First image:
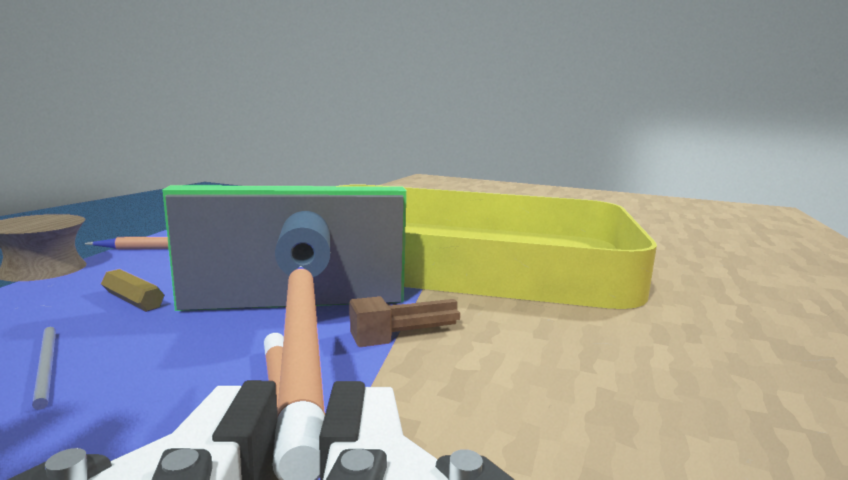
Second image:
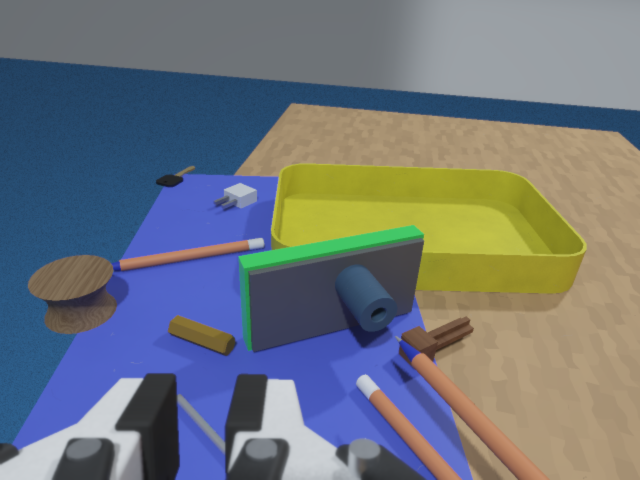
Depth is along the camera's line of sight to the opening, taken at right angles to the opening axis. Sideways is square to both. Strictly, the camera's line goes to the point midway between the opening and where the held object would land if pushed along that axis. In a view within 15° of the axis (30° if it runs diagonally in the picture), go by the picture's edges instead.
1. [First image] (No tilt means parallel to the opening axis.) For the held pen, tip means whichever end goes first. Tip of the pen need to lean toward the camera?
Yes
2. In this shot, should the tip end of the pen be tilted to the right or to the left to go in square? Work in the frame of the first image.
It should be tilted to the right.
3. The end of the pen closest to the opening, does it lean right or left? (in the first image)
It leans left.
